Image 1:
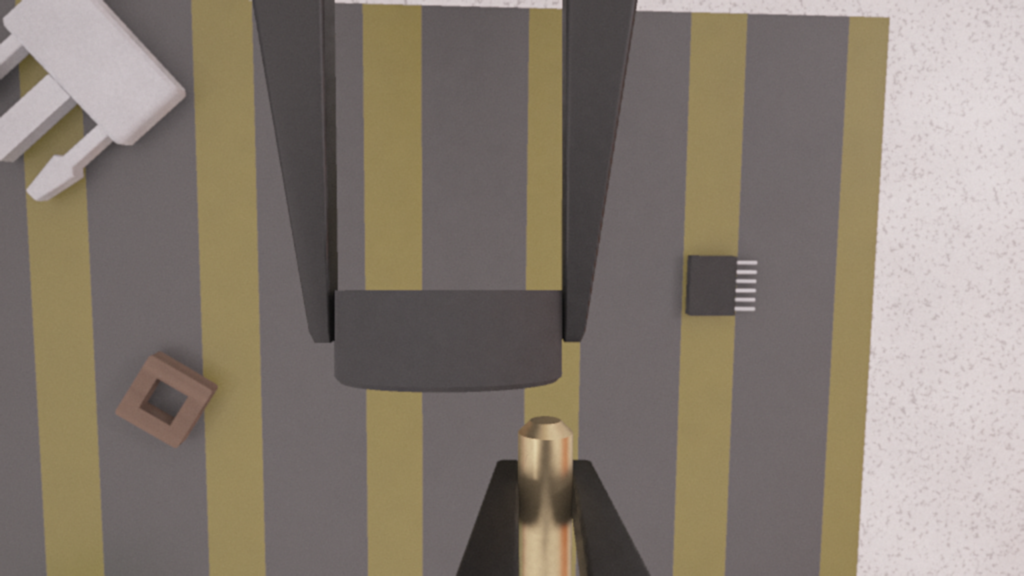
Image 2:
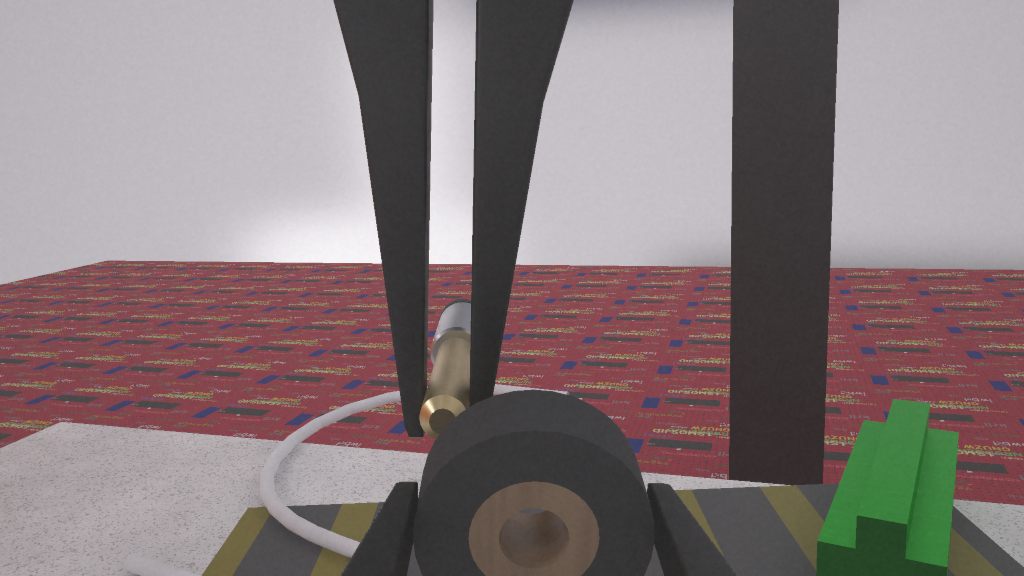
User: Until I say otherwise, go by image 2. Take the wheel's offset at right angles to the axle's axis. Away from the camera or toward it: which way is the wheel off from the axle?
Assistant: away
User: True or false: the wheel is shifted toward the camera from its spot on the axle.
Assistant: False
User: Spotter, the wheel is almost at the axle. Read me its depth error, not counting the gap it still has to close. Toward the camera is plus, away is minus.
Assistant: -8.7 mm
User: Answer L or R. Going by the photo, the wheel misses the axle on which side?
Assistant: R
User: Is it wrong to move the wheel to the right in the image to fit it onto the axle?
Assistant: Yes
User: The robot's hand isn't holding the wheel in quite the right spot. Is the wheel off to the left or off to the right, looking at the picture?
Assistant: It's off to the right.
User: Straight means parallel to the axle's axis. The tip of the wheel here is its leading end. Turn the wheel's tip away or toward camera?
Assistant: away
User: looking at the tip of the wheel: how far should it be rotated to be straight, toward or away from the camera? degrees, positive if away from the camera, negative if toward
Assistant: +7°
